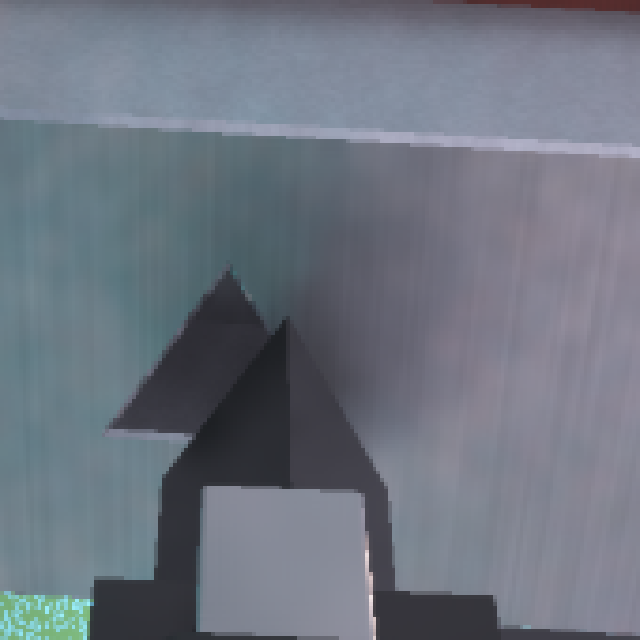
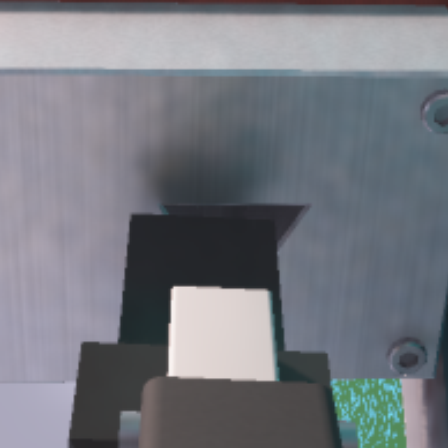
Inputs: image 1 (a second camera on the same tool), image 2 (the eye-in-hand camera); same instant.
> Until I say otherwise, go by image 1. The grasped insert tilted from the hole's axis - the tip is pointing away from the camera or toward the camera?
away
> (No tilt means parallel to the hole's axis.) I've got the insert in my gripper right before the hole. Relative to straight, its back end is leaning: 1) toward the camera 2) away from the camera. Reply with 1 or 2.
1
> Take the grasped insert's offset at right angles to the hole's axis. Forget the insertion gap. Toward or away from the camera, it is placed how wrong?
Too far away from the camera
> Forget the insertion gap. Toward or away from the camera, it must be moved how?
Toward the camera
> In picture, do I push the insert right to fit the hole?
No
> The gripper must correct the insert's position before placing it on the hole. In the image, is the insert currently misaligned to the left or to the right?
To the right
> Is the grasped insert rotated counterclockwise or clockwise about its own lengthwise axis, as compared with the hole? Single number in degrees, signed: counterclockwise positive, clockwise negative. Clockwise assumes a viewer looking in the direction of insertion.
-1
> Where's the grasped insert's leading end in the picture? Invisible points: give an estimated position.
(278, 425)
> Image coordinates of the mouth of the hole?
(225, 386)
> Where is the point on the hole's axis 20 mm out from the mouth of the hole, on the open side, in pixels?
(205, 528)
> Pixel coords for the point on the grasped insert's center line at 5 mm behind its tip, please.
(279, 458)
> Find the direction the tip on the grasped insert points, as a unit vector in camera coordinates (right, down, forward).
[0.00, -0.58, 0.81]
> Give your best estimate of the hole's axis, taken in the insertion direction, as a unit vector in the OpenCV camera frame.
[0.06, -0.62, 0.79]
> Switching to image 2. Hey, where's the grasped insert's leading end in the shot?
(200, 248)
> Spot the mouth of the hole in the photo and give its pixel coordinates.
(233, 242)
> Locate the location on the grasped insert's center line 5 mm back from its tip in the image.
(200, 268)
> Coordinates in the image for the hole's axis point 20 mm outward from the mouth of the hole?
(245, 320)
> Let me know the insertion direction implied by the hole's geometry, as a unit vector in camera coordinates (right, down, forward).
[-0.06, -0.54, 0.84]
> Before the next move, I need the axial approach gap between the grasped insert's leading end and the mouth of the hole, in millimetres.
3.7 mm
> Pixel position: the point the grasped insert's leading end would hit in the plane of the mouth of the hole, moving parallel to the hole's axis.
(199, 235)
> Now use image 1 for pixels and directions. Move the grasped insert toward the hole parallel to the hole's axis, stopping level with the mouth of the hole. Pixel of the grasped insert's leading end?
(281, 401)
